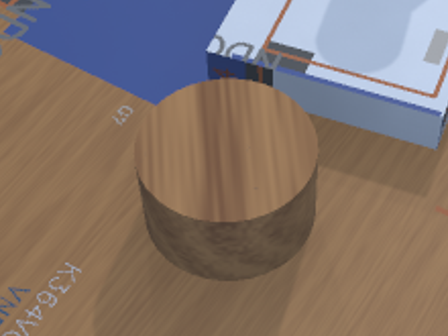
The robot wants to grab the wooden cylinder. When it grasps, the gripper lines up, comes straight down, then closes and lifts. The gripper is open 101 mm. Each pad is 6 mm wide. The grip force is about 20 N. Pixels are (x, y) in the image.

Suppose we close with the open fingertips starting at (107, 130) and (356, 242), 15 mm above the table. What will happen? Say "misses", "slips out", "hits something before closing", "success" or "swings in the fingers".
success
